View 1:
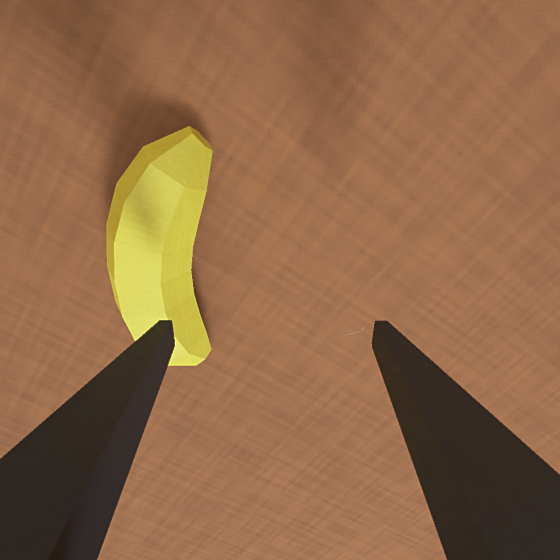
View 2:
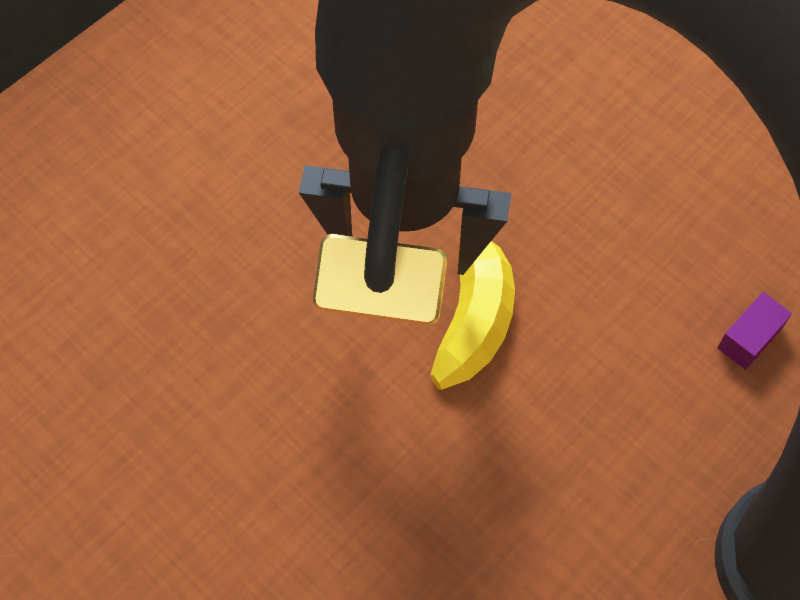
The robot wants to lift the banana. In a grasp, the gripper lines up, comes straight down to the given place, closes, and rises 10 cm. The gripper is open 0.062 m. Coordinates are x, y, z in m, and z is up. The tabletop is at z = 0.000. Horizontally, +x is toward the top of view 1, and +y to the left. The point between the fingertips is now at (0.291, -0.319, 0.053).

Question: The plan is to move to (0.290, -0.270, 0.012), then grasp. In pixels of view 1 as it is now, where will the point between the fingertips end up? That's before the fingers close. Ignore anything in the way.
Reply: (153, 276)

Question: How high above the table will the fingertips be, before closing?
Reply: 0.012 m

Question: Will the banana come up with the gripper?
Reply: Yes

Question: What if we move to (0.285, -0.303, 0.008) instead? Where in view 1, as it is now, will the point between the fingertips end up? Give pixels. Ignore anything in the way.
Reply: (236, 285)

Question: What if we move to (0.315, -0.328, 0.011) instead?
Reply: (297, 217)

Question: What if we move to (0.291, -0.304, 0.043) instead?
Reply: (228, 315)

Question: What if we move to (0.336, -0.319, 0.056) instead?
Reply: (272, 188)

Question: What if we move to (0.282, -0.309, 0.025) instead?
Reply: (250, 311)

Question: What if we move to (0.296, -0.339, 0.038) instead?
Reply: (334, 292)

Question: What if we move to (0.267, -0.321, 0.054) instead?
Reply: (280, 392)

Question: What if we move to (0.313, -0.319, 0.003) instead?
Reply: (273, 215)
